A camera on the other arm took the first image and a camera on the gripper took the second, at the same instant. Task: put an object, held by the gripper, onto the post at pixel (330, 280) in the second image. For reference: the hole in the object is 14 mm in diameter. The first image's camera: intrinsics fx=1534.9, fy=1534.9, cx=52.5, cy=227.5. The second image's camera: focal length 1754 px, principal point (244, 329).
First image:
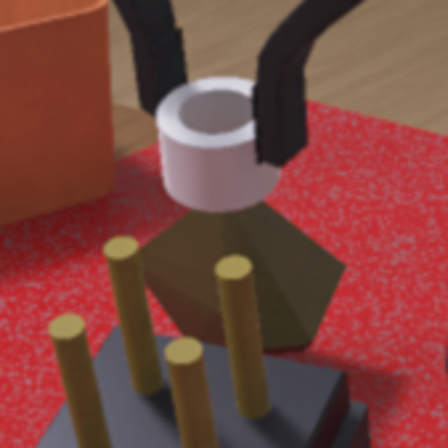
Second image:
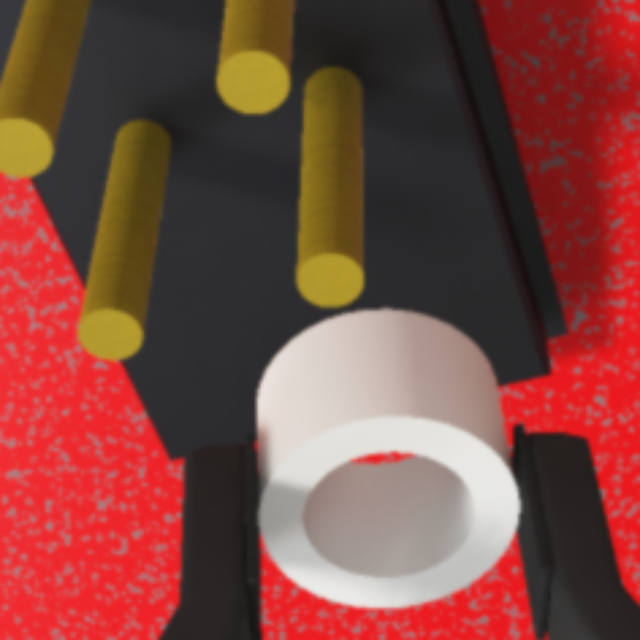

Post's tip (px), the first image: (183, 350)
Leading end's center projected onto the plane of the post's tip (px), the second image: (373, 182)
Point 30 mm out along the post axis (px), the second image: (327, 467)
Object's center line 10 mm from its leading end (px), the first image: (218, 131)
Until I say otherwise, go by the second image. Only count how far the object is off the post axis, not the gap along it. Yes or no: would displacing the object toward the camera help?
No
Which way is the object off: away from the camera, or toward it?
toward
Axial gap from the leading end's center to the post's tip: 35.7 mm
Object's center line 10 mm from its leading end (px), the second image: (385, 479)
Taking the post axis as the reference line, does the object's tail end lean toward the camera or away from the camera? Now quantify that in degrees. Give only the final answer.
Toward, 1°
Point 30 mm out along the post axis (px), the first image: (162, 230)
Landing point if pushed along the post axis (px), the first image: (243, 321)
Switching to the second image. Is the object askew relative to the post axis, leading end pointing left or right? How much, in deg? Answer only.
Left, 3°
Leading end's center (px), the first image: (222, 176)
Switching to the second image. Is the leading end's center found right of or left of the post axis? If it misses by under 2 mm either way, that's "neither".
Right
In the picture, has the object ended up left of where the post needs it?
No
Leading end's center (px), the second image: (377, 404)
